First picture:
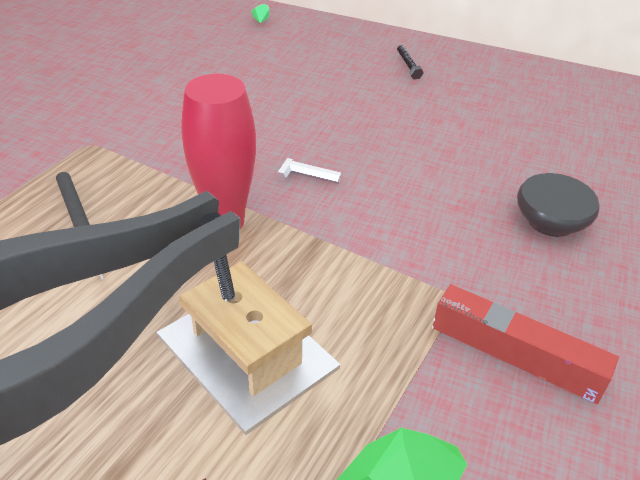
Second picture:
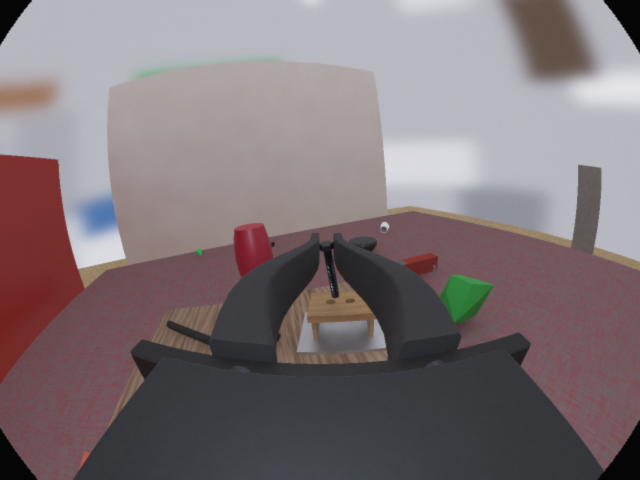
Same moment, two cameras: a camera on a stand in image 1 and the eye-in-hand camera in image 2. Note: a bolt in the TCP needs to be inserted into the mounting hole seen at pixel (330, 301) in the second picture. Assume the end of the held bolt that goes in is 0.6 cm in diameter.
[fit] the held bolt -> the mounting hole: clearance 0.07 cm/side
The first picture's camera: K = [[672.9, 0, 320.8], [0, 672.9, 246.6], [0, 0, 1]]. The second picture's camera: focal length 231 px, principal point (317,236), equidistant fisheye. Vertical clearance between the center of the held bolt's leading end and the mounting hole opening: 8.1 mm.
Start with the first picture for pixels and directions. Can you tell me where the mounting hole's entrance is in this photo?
(234,297)

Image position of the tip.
(228,296)

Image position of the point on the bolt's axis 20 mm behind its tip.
(221,262)

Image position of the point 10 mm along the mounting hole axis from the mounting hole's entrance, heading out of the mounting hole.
(232,281)

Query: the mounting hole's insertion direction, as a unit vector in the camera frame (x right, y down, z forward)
[-0.03, 0.73, 0.68]

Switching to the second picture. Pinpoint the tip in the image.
(335,296)

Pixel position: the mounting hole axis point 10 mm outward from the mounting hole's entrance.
(329,290)

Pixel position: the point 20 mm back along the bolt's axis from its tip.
(331,273)

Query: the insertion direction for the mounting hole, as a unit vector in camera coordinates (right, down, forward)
[0.09, 0.96, 0.26]

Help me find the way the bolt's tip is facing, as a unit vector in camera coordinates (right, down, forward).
[0.18, 0.93, 0.31]

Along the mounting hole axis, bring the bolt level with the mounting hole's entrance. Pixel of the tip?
(336,305)

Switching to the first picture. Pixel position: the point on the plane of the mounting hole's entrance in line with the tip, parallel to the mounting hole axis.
(229,308)

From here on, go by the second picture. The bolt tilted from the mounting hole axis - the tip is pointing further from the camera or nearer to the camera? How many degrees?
Further, 3 deg

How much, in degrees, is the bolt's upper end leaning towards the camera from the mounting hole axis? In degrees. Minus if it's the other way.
+3

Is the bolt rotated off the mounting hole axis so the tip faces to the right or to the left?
Right

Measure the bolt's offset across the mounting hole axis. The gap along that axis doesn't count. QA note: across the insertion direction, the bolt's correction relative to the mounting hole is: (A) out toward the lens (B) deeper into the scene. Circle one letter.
B

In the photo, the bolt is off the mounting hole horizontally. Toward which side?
The right side

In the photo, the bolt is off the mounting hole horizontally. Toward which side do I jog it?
The left side
